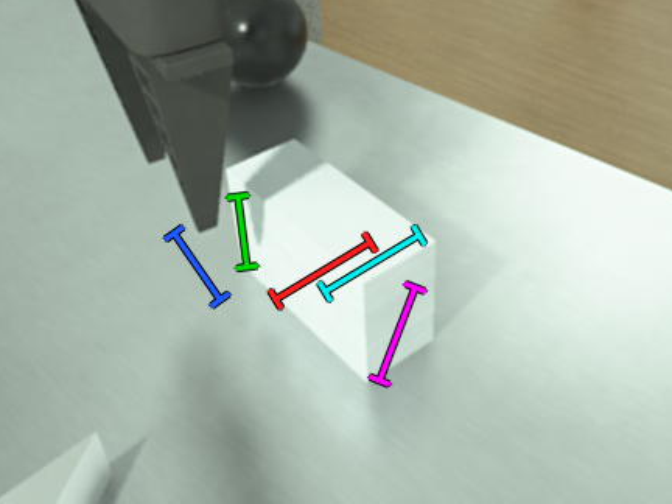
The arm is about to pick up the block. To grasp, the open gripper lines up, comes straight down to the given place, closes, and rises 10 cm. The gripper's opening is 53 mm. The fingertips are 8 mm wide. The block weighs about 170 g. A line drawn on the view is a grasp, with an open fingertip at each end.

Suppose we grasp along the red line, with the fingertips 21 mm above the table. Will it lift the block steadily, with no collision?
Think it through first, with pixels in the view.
Open fingertips: (275, 299) and (370, 242)
Way in: clear.
The fingers overlap it by 35 mm from their tips.
Width at the pads: 36 mm
Once gripped, the pads press on it head-on.
Weight: about 170 g
Center of mass: (328, 253), 1 mm horizontally from the middle of where it's gripped
The pads can hold that.
Answer: Yes.
